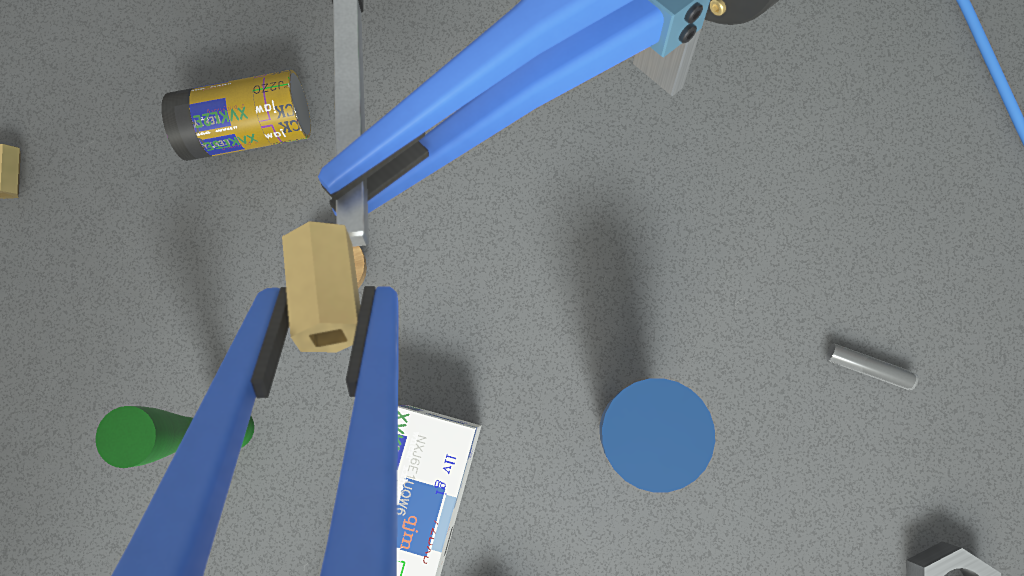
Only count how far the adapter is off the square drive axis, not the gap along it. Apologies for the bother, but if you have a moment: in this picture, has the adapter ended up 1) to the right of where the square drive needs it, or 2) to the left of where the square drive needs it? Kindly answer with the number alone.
2

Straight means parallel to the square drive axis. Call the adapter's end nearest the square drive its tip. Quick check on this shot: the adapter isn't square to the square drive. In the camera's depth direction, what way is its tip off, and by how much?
Away from the camera, 4°

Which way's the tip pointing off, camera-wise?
Away from the camera.

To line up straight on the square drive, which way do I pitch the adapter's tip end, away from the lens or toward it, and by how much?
Toward the lens, 4°

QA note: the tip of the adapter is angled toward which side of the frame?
Left

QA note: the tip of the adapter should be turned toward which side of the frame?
Right

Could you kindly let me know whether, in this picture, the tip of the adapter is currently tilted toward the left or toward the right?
The tip is tilted toward the left.

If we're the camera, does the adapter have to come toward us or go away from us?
away from us
